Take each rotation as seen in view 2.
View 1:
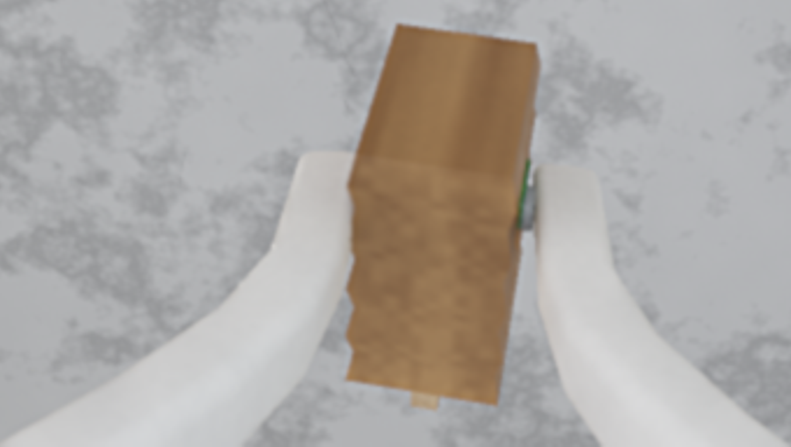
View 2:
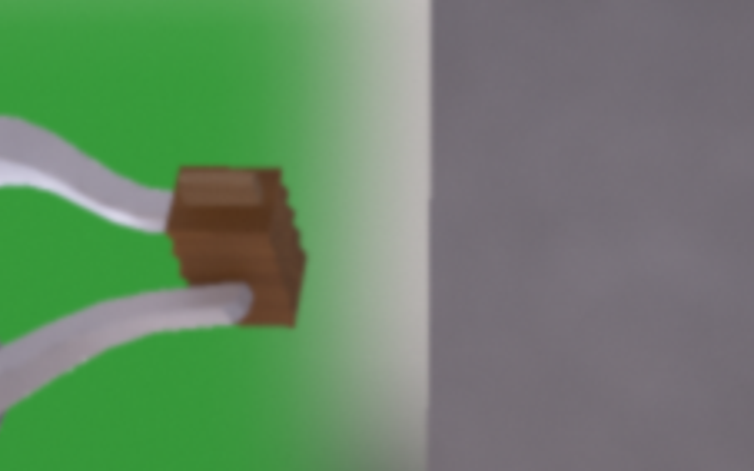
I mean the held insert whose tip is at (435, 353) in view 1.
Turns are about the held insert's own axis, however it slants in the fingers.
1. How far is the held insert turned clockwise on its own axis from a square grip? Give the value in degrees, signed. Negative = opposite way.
-7
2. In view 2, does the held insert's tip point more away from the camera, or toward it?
toward
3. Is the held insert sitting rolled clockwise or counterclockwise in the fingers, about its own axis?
counterclockwise
